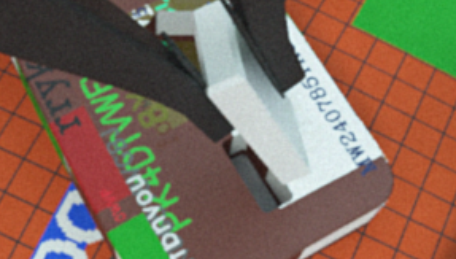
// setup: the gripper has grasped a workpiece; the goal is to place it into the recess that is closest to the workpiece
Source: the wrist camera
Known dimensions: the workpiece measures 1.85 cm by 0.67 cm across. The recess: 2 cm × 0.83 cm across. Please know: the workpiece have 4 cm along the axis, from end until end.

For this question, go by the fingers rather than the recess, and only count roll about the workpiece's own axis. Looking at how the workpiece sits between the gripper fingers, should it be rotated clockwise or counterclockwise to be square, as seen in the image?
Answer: Counterclockwise
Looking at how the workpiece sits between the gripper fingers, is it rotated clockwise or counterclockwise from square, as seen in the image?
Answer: Clockwise
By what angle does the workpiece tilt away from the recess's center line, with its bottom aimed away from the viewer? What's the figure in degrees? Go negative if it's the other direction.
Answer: 9
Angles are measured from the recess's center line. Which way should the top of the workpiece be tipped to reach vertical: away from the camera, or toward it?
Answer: away
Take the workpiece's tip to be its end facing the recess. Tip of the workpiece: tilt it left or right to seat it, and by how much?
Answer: Left by 26°
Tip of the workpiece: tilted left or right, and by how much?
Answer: Right by 26°
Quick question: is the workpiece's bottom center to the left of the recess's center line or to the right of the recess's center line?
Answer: right
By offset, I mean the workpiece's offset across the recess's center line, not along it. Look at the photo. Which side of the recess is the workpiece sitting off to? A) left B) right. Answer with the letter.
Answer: B
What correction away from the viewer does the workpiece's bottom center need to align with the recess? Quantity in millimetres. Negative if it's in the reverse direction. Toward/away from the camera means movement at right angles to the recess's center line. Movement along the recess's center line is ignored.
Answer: -3
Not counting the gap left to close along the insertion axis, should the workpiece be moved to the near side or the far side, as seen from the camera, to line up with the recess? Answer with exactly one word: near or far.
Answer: near
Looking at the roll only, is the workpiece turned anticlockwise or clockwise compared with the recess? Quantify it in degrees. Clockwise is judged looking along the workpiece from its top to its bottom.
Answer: 17° clockwise
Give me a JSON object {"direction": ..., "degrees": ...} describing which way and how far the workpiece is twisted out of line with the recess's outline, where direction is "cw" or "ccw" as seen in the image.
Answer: {"direction": "cw", "degrees": 17}
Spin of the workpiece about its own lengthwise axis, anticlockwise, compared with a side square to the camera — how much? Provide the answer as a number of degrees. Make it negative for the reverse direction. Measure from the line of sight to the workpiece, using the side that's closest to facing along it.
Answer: -17
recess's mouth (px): (257, 170)
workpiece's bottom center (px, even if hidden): (288, 143)
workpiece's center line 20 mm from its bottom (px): (256, 99)
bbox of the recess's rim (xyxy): [219, 127, 295, 215]
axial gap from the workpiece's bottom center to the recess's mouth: 12 mm
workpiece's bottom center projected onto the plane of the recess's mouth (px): (279, 166)
